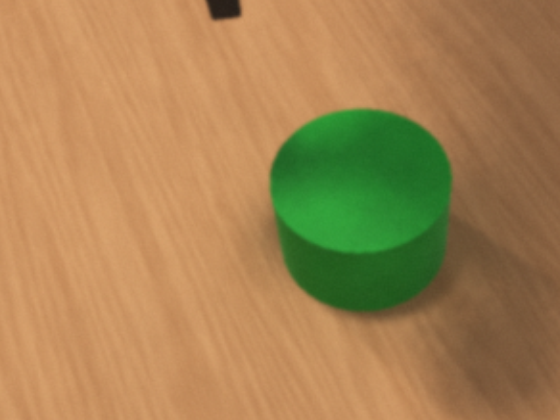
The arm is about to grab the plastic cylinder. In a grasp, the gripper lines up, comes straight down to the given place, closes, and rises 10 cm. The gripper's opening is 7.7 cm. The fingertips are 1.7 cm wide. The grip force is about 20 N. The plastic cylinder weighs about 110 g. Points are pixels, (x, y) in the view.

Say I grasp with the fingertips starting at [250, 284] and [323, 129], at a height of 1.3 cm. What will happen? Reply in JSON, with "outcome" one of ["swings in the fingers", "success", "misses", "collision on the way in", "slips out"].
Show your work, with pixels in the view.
Way in: clear.
The fingers overlap it by 2.7 cm from their tips.
They meet a corner or a slope.
That's too steep for friction to hold.
Answer: {"outcome": "slips out"}
